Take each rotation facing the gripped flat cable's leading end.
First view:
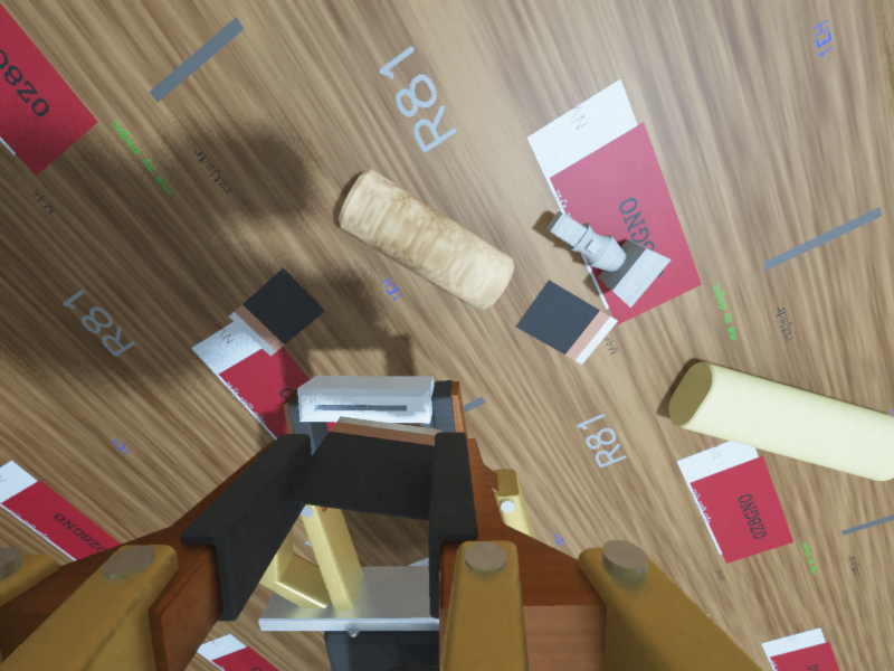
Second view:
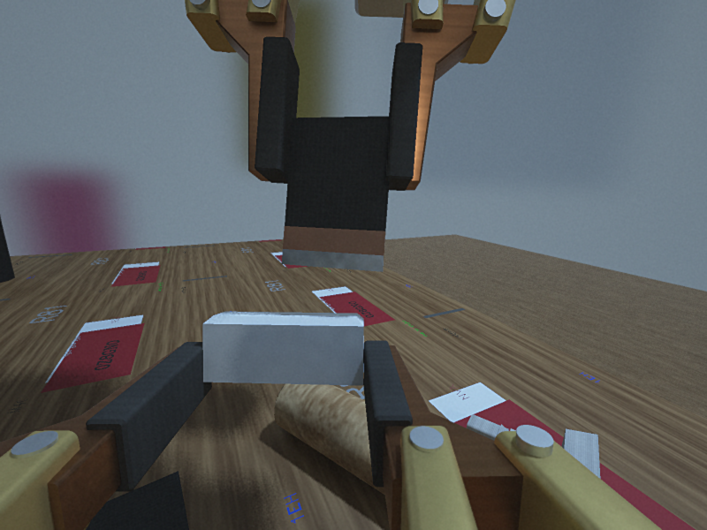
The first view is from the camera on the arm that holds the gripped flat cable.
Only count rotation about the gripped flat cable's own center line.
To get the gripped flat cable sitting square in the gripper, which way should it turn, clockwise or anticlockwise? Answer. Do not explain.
clockwise
